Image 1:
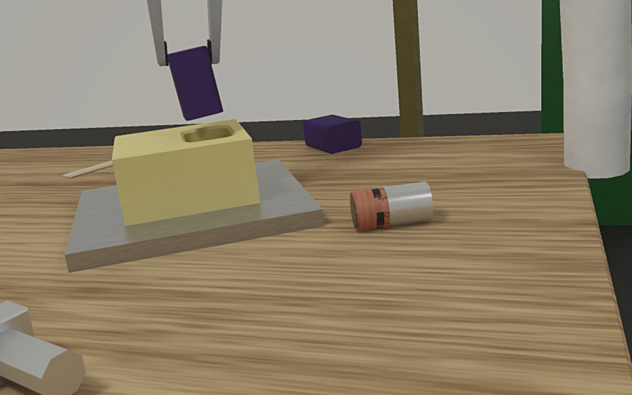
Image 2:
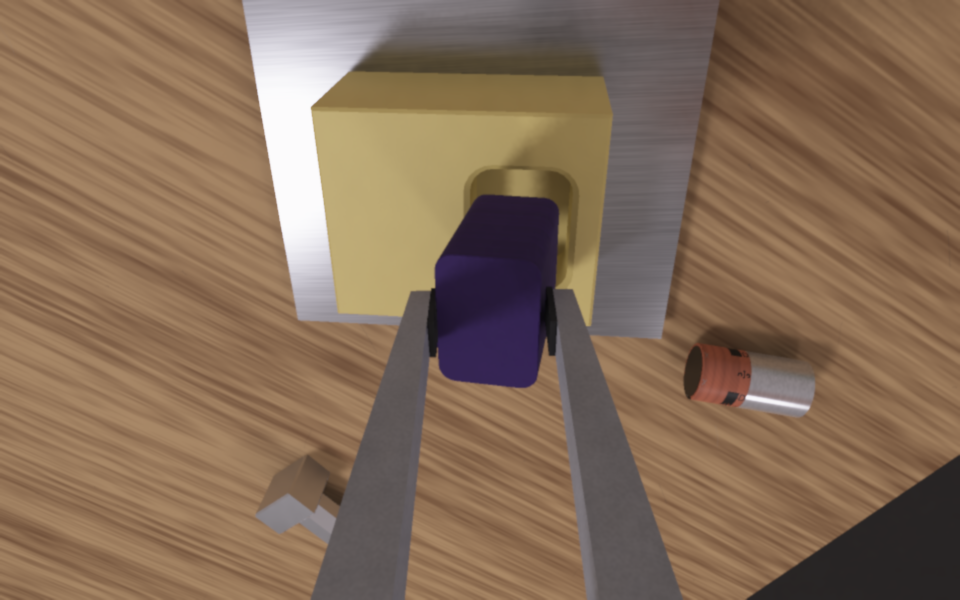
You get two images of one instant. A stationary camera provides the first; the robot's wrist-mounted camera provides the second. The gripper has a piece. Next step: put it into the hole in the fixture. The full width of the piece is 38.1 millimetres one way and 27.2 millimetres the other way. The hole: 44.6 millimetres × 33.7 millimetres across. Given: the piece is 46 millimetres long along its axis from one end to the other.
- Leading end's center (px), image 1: (202,114)
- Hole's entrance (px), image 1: (207,133)
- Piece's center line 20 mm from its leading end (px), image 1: (195,87)
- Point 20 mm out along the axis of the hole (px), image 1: (203,106)
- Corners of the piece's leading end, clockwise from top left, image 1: (182,116), (218,107), (224,111), (186,121)
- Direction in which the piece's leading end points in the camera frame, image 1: [0.22, 0.94, 0.27]
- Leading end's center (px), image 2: (514,252)
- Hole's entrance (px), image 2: (519,234)
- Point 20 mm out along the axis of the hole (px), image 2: (516,263)
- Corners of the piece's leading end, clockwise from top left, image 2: (472,193), (560,198), (554,309), (473,301)
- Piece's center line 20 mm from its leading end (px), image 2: (504,280)
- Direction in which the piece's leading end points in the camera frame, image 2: [0.20, -0.46, 0.87]
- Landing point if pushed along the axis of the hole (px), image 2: (516,233)
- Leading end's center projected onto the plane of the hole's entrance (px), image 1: (205,133)
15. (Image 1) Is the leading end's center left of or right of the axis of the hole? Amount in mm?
1.0 mm left
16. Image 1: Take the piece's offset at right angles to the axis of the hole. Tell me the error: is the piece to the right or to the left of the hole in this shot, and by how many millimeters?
To the left, 1.0 millimeters
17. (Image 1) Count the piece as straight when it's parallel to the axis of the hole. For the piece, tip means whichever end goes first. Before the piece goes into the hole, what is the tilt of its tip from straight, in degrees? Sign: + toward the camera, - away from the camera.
+3°
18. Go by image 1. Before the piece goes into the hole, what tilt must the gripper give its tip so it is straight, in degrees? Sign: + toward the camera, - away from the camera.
-3°
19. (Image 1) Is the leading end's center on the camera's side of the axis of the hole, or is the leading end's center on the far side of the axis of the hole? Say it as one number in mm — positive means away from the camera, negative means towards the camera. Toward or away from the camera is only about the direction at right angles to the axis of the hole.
0.5
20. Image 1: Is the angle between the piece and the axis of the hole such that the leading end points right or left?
Right
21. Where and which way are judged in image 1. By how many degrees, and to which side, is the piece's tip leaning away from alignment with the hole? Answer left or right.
6 degrees, right
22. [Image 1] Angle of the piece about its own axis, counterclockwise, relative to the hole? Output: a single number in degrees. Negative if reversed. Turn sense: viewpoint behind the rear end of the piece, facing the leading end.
1
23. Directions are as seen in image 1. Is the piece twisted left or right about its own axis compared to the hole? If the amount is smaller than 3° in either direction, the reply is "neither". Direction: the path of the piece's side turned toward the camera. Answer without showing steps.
neither
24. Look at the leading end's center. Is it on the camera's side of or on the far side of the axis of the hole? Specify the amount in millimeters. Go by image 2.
0.5 mm to the camera's side
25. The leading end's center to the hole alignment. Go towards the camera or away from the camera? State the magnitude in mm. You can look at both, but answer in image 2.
0.5 mm away
